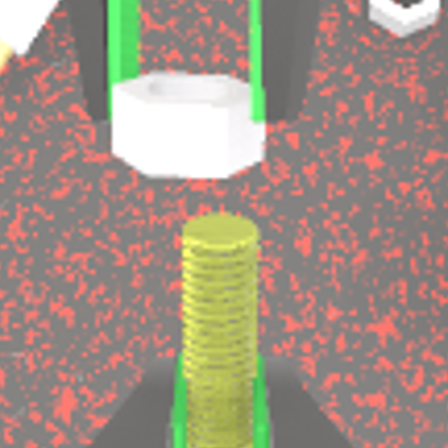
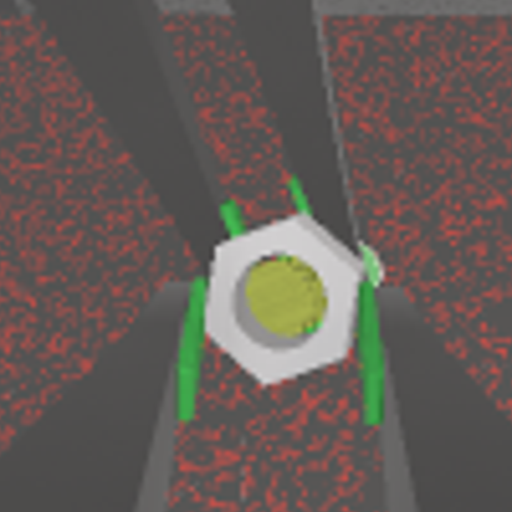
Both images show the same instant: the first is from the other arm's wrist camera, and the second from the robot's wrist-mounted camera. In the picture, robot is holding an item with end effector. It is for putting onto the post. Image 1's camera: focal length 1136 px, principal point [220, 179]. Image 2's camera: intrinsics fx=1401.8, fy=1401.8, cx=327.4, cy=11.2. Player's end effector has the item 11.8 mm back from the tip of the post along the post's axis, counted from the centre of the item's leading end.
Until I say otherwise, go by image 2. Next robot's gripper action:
Tilt the item's tail end 5° toward the top of the picture, pivoting on its leading end. Move the item 4 mm to the left and 2 mm toward the bottom of the picture. Then slide it straight on.
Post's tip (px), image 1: [219, 228]
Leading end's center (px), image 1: [187, 157]
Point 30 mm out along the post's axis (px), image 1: [219, 35]
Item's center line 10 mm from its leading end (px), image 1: [189, 90]
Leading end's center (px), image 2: [291, 291]
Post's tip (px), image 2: [273, 302]
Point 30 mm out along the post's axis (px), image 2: [238, 315]
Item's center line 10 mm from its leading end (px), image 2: [279, 301]
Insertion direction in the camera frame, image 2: [0.11, 0.15, 0.98]
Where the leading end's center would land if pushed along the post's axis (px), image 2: [302, 287]
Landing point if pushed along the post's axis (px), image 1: [188, 230]
